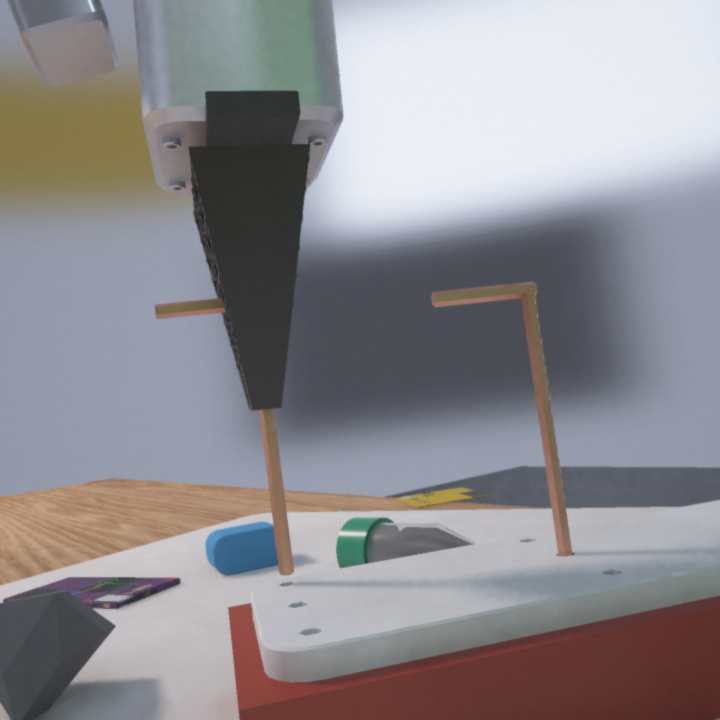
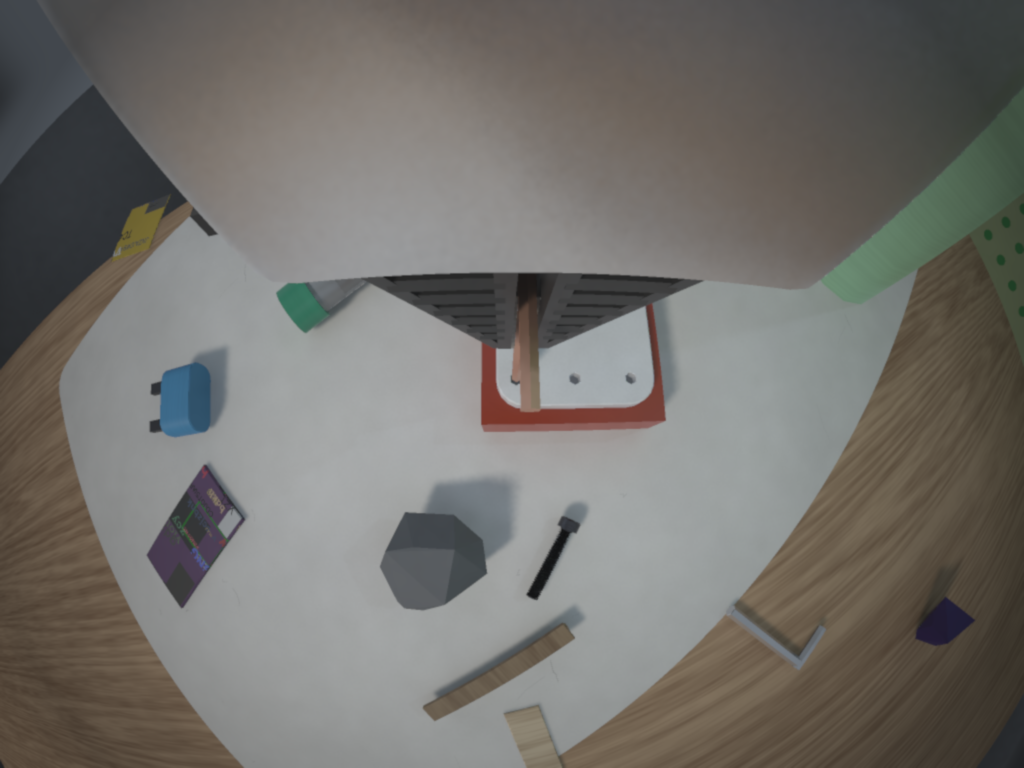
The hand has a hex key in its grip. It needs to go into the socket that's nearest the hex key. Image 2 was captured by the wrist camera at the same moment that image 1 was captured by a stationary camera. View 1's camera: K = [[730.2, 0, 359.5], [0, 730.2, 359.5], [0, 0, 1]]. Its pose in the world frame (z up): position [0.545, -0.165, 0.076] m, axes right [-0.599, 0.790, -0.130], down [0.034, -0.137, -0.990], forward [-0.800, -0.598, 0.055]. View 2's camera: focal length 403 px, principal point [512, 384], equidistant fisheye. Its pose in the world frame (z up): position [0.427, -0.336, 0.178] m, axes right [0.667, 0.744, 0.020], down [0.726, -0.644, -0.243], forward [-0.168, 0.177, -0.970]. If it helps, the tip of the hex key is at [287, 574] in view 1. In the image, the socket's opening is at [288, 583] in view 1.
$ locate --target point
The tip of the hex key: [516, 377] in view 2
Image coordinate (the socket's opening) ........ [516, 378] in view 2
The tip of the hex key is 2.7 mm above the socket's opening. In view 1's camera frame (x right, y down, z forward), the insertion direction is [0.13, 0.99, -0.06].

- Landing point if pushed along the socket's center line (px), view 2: [516, 378]
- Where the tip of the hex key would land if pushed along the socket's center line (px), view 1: [288, 583]
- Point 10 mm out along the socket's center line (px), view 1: [283, 546]
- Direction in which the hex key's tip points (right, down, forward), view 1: [0.13, 0.99, -0.06]
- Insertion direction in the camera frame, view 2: [-0.02, 0.24, 0.97]
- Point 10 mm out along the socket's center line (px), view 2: [517, 371]
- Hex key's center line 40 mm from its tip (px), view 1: [268, 427]
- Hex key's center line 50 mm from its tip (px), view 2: [521, 326]
